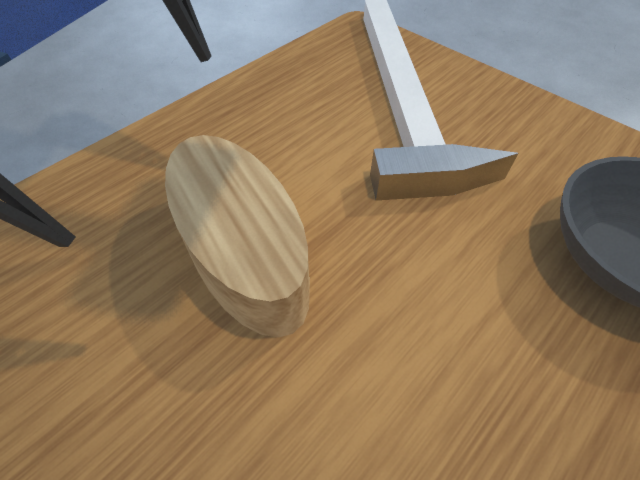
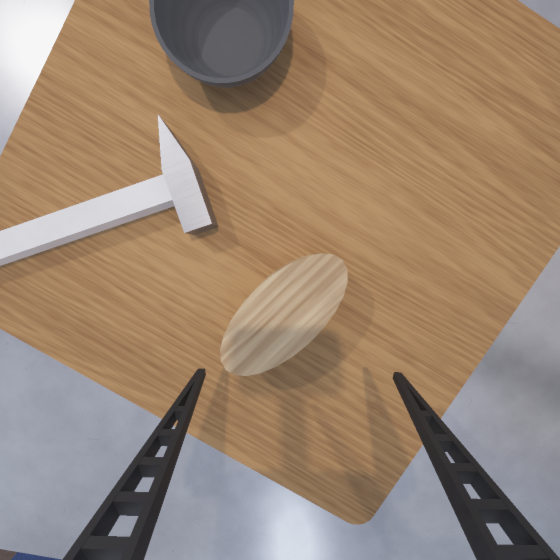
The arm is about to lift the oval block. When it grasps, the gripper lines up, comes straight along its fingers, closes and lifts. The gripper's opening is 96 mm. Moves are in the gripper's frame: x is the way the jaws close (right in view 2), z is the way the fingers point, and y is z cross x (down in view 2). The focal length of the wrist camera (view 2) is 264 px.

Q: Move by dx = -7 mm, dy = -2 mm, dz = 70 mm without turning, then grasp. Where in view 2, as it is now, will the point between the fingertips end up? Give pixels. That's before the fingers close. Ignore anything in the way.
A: (284, 301)

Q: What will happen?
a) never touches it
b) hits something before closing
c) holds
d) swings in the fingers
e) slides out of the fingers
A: c

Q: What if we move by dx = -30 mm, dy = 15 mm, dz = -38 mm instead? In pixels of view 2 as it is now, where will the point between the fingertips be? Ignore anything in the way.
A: (227, 469)

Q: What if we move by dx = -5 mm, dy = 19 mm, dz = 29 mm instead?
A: (287, 361)
